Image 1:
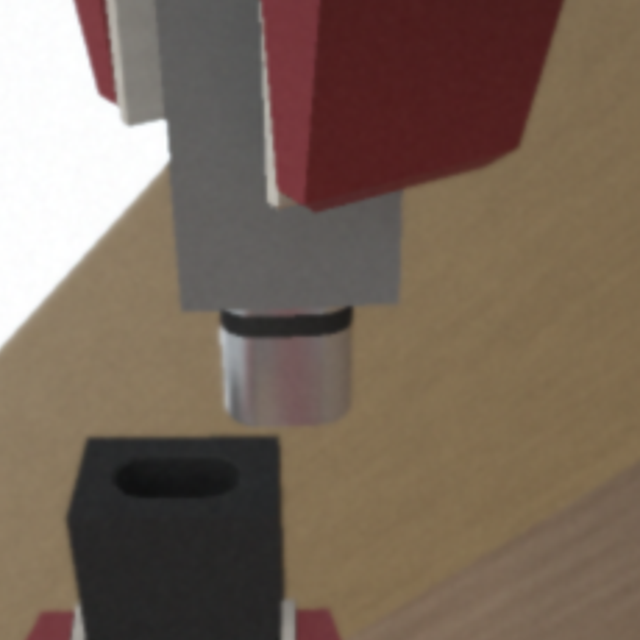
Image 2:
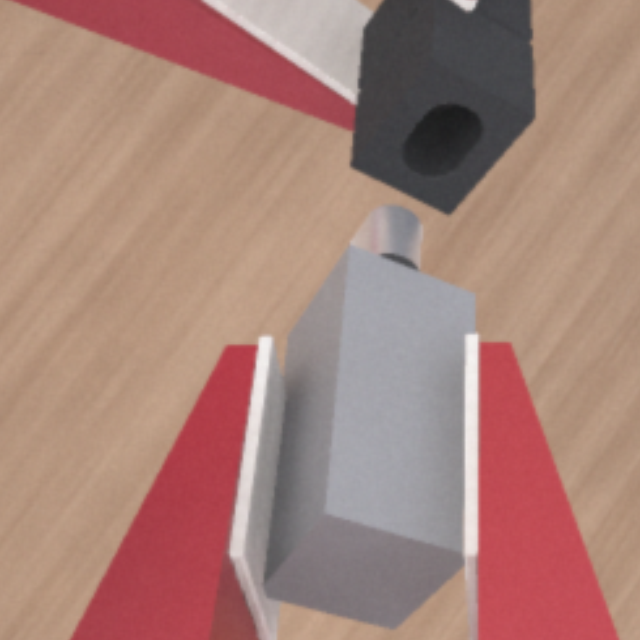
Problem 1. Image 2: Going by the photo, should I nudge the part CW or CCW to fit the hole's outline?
Nudge it 4° CW.
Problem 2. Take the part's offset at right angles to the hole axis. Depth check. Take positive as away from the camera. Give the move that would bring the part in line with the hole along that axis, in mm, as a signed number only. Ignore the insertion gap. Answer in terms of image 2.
-8.0
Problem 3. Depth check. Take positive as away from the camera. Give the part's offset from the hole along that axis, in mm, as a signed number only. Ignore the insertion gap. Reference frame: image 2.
+8.0
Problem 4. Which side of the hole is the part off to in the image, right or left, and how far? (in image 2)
Left, 5.7 mm
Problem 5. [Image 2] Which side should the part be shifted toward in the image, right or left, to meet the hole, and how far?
Right, 5.7 mm
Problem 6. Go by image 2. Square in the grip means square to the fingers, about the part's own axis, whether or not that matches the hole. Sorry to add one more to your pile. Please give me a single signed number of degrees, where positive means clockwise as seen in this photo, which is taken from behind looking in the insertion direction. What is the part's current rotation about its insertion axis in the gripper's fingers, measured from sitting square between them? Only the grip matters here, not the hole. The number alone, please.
31
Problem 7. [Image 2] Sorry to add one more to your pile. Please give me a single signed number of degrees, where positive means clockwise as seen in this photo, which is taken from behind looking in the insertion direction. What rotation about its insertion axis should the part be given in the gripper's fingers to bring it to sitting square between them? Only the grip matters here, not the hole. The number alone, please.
-31
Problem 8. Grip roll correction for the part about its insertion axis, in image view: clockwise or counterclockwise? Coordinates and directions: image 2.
counterclockwise
